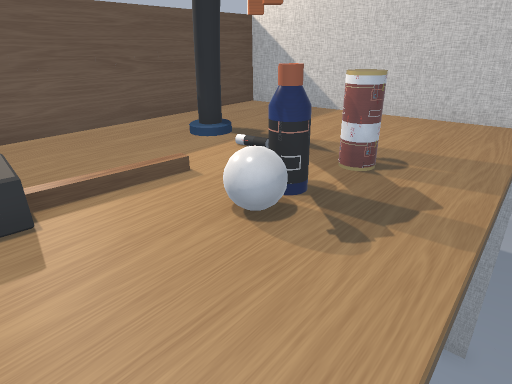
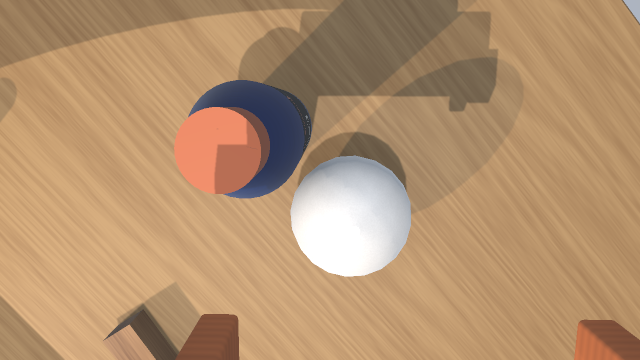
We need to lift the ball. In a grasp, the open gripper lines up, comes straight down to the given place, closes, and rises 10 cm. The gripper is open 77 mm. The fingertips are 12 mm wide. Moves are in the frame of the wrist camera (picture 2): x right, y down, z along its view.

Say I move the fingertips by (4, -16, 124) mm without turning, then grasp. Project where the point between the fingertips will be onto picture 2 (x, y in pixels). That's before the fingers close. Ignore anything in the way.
(367, 223)

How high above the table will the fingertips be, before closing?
69 mm

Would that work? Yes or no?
No

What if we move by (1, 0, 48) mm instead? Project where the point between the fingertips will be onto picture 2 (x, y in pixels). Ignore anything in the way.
(381, 294)

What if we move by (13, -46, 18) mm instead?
(441, 153)

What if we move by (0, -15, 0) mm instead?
(405, 281)
